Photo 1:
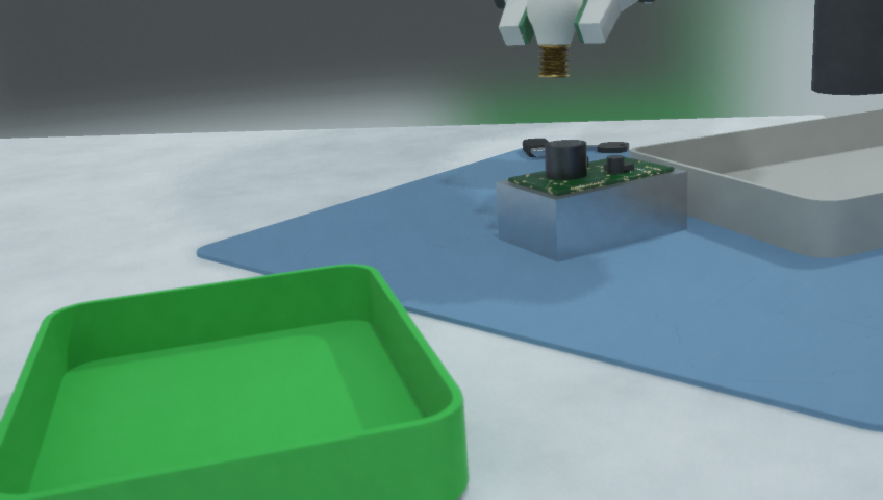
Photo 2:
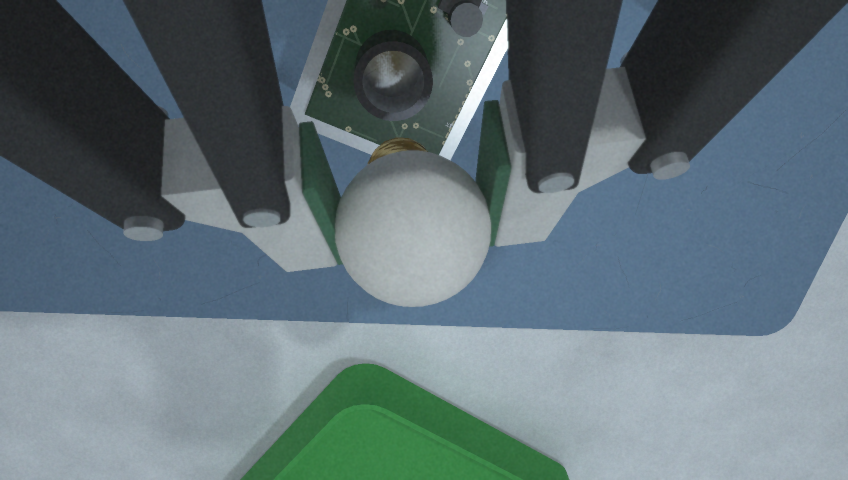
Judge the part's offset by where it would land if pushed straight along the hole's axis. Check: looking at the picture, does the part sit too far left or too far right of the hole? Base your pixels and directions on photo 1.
Too far left
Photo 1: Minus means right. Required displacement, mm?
-4 mm
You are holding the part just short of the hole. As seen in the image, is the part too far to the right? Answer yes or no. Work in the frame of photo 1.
No
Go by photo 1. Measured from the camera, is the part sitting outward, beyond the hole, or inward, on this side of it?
Inward
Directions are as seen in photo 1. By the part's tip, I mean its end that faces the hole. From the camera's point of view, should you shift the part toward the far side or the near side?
The far side
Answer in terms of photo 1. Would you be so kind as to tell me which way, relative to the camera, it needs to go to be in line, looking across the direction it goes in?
Away from the camera
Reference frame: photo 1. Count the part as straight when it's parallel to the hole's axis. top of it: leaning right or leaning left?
right
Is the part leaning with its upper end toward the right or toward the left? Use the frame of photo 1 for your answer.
Its upper end is leaning toward the right.
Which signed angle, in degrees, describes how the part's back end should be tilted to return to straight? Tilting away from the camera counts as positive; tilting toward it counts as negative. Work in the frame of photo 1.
-3°
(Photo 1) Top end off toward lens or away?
away
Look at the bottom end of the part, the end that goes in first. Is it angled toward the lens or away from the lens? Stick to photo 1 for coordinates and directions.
toward
